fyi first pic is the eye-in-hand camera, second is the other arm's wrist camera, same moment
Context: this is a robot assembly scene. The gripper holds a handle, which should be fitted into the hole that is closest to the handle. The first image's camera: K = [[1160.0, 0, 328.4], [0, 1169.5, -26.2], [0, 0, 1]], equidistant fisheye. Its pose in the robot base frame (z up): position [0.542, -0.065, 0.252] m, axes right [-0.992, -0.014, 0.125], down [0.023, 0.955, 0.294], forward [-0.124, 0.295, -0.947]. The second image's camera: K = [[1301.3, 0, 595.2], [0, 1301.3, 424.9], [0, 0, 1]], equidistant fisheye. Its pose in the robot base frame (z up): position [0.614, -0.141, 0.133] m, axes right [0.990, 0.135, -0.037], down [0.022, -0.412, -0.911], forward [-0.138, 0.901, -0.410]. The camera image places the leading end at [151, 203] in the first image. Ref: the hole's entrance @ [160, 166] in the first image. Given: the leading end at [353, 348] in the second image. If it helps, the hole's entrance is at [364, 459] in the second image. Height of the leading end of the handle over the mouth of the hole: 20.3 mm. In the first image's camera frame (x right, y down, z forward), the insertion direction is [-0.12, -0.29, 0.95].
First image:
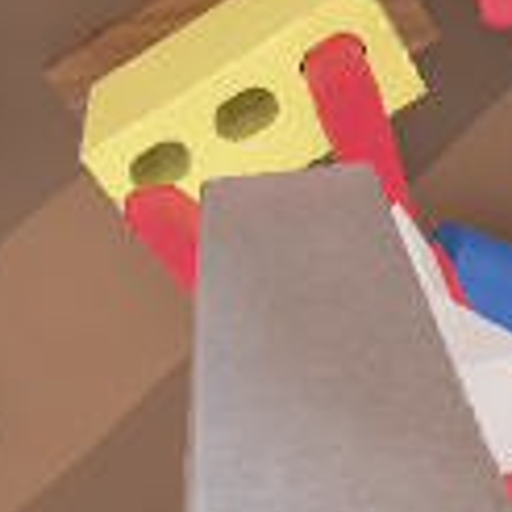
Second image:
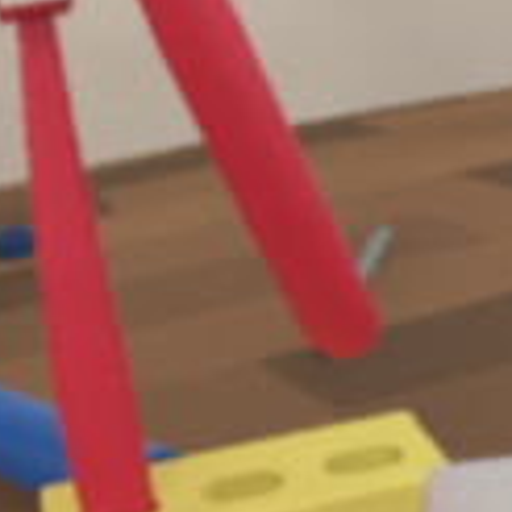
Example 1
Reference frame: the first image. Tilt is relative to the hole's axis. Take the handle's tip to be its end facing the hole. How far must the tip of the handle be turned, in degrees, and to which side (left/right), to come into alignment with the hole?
11 degrees, right
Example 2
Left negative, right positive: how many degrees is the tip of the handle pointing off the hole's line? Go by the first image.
-11°
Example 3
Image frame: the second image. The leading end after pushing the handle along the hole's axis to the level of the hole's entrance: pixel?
[367, 467]
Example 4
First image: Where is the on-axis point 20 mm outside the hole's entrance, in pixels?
[159, 216]
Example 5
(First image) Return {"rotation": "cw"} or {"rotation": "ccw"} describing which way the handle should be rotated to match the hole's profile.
{"rotation": "ccw"}
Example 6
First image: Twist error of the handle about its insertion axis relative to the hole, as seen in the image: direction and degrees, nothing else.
clockwise 32°
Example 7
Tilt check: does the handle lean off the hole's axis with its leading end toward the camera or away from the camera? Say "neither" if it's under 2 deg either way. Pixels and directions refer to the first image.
Away
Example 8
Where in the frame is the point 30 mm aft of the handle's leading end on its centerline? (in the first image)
[185, 235]
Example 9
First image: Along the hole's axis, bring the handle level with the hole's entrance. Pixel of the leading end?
[153, 154]
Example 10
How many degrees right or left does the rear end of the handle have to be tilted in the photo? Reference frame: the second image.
17° right.
